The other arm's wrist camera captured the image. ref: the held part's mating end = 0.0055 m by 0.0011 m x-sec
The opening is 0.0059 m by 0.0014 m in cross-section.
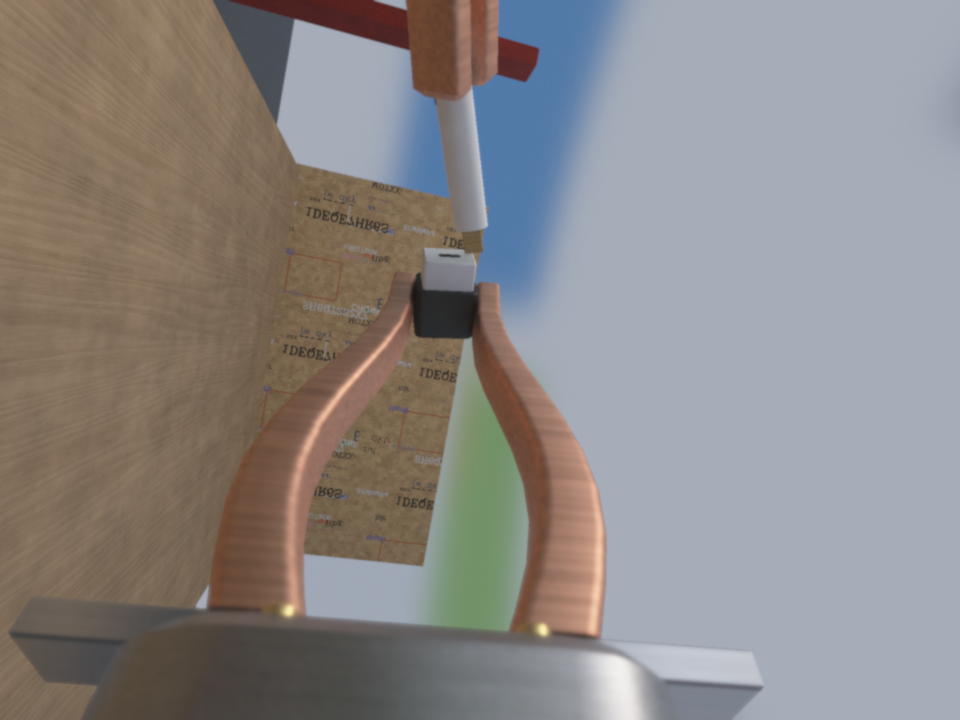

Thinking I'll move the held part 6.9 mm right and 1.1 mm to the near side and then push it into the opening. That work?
Not yet. That move goes the wrong way. Swing the held part's back end 14° right, pivoting on its tip. Roll it 9° counterclockwise, as seen from its back end. Move the held part 6.9 mm left and 1.1 mm to the near side. Then push it straight in.
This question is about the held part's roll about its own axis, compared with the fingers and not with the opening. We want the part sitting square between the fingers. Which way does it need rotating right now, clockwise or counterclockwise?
It needs rotating clockwise, by 26°.
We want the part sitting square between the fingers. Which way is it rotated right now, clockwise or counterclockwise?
Right now it's rotated counterclockwise, by 26°.
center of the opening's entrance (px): (449, 255)
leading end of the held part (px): (474, 252)
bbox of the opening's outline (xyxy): [438, 254, 459, 257]
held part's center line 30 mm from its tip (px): (459, 142)
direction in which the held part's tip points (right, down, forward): [0.12, 0.84, 0.53]
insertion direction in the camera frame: [-0.12, 0.82, 0.56]
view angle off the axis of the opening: 66°
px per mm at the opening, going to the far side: 1.5
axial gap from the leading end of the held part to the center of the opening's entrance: 1.4 mm
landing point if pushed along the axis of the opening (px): (473, 257)
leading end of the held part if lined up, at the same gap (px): (449, 251)
